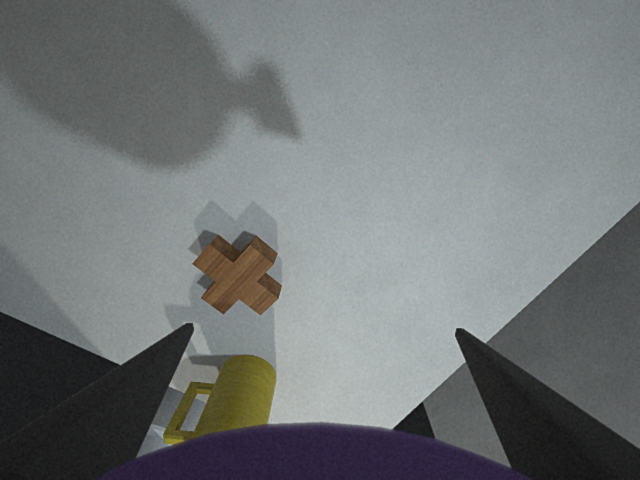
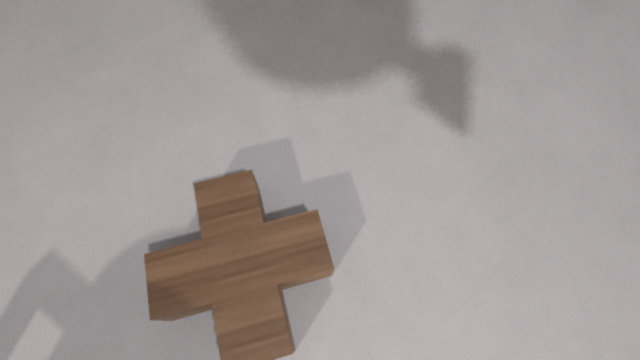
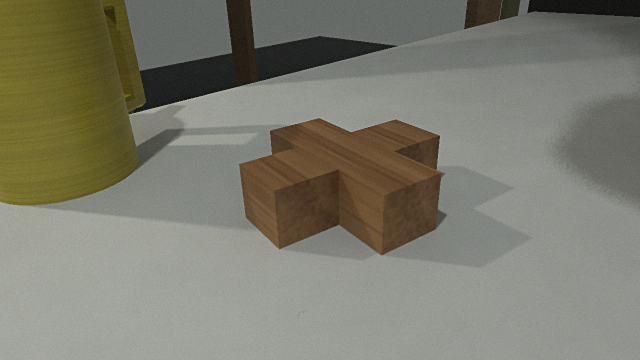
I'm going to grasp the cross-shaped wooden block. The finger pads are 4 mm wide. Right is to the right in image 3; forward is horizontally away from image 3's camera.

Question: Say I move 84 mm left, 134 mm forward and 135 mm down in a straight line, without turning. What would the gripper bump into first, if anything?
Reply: Nothing
